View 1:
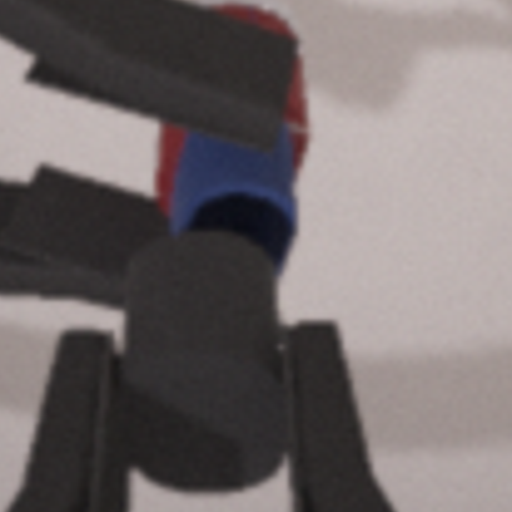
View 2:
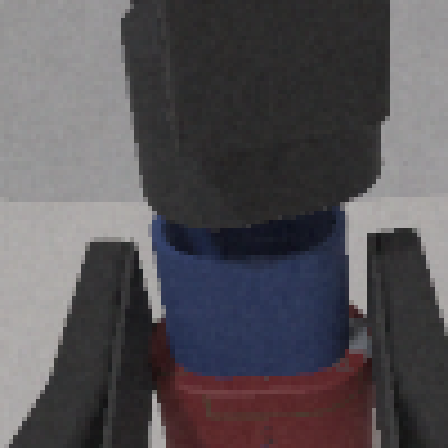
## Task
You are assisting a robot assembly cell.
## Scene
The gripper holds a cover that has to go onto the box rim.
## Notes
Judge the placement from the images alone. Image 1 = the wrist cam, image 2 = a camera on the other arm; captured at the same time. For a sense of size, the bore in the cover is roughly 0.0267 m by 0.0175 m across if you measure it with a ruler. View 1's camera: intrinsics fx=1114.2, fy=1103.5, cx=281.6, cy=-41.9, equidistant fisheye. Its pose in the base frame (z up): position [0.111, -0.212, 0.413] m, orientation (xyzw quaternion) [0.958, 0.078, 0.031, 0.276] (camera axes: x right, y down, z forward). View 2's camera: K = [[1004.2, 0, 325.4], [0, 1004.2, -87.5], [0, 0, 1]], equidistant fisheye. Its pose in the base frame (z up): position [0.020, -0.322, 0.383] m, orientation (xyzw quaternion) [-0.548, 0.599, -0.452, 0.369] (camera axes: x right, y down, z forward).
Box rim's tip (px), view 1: (232, 251)
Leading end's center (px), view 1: (205, 307)
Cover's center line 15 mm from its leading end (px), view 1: (204, 389)
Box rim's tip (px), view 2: (248, 222)
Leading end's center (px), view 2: (261, 174)
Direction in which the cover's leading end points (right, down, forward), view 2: [0.04, 0.95, 0.32]
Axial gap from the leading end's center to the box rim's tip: 9.7 mm
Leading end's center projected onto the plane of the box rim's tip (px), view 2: (267, 237)
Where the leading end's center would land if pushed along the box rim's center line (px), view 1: (205, 260)
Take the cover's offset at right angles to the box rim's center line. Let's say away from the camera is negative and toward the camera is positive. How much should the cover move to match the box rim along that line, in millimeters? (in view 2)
-3.6 mm
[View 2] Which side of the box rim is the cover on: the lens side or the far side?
the lens side
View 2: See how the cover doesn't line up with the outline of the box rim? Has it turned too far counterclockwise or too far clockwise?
counterclockwise
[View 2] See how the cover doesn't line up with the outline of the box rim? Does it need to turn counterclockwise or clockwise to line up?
clockwise
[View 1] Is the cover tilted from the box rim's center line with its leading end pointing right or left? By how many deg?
0.1° right
